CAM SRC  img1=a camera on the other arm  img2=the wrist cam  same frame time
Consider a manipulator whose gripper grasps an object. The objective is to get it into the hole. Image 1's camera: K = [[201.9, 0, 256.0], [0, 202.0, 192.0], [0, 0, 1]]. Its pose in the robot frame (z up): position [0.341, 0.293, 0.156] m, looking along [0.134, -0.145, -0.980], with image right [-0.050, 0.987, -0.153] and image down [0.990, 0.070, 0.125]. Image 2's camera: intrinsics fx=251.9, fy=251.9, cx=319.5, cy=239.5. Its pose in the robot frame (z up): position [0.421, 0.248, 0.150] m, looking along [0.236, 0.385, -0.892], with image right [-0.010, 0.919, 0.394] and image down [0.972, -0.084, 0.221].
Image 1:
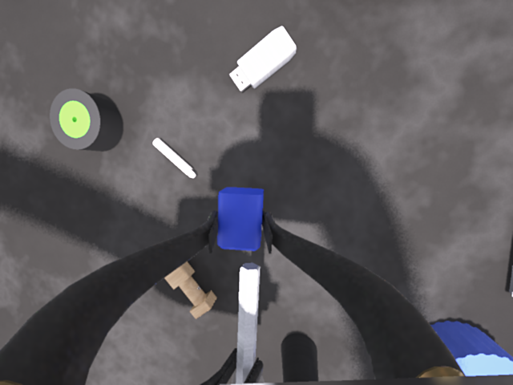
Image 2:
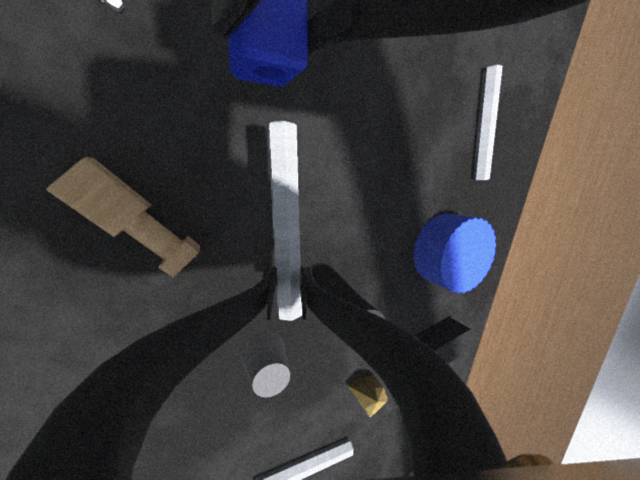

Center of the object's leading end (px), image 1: [250, 266]
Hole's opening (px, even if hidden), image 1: [240, 243]
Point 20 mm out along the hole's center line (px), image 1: [238, 277]
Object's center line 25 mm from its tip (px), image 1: [248, 306]
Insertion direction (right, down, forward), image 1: [0.05, -0.99, -0.15]
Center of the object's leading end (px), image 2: [281, 124]
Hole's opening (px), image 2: [269, 72]
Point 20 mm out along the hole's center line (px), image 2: [271, 134]
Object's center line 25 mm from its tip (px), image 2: [284, 189]
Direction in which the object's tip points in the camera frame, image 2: [-0.01, -0.98, -0.21]
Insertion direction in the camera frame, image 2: [0.02, -0.97, -0.25]
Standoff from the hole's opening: 15.4 mm
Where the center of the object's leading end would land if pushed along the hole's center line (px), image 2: [280, 79]
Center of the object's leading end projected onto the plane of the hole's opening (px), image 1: [251, 241]
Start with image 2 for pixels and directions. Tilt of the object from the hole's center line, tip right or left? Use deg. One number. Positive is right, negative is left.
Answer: -1
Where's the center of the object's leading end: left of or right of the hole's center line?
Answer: Right
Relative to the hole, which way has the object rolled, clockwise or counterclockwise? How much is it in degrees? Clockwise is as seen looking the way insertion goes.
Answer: Counterclockwise, 12 deg
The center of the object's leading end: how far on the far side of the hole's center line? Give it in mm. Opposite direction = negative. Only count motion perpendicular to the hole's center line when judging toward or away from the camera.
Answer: 6.2
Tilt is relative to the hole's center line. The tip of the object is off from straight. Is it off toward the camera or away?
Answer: away
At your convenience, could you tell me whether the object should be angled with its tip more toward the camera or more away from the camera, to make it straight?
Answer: Toward
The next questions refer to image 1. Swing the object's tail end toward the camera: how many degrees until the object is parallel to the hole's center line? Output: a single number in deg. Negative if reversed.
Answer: -3
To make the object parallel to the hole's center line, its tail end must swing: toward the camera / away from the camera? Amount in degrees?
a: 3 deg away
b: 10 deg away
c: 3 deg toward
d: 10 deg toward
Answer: a
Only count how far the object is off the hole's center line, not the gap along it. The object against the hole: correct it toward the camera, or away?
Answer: toward the camera
